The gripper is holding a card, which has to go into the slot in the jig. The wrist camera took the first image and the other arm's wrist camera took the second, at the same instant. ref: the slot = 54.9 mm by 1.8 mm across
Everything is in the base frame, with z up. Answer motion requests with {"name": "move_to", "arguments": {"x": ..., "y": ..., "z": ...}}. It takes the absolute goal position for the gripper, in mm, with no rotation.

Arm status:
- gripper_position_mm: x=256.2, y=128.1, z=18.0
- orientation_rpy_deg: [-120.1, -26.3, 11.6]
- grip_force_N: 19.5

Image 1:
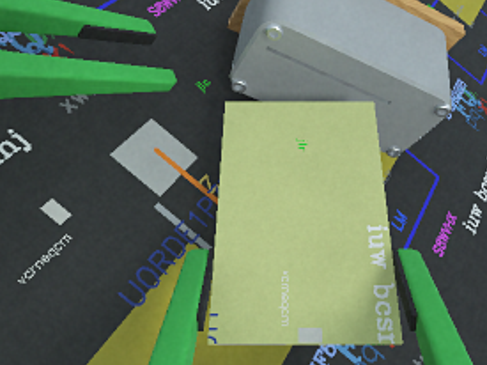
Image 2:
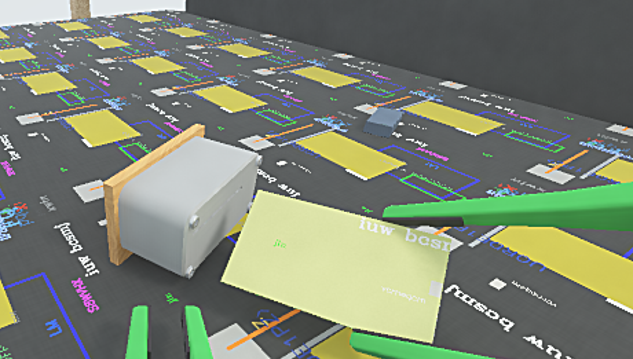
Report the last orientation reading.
[-120.1, -26.3, 11.6]
